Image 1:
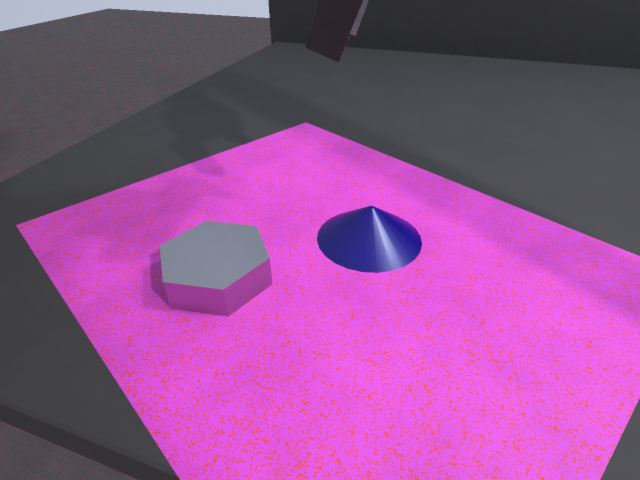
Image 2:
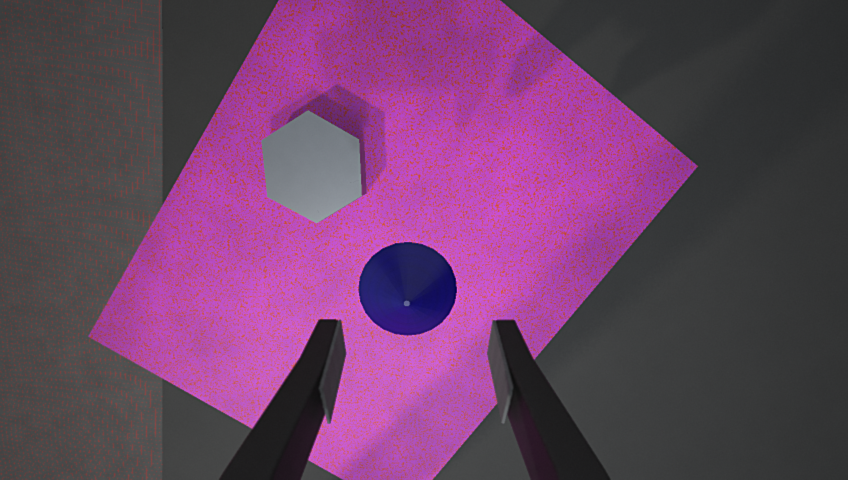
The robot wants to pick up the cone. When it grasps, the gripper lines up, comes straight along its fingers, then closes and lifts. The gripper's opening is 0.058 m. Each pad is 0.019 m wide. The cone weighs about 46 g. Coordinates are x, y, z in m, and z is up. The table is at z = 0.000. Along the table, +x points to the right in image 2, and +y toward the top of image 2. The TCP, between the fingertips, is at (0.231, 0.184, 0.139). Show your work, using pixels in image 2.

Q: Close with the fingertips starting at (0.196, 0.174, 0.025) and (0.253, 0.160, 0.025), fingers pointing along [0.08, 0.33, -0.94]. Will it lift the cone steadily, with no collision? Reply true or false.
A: Open fingertips: (370, 275) and (446, 292)
Their height above the table: 0.025 m
Way in: clear.
The fingers overlap it by 0.006 m from their tips.
They meet a corner or a slope.
That's too steep for friction to hold.
Answer: false
